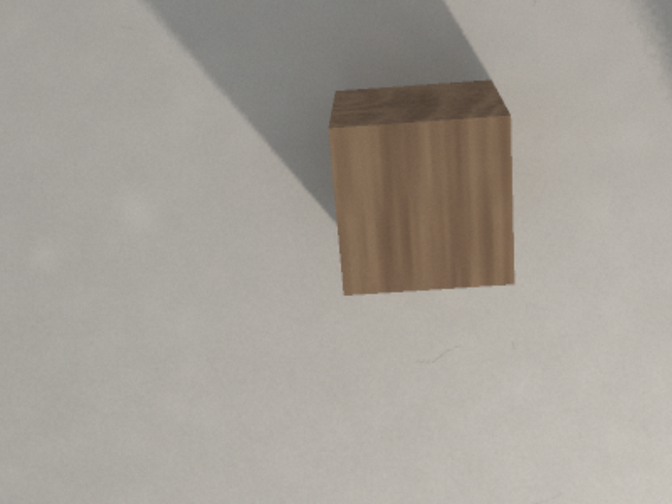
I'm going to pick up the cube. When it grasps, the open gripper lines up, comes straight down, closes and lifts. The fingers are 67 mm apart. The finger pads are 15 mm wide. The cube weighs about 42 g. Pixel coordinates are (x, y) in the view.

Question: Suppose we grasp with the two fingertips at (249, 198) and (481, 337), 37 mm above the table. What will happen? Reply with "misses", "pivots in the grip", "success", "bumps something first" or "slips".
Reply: slips
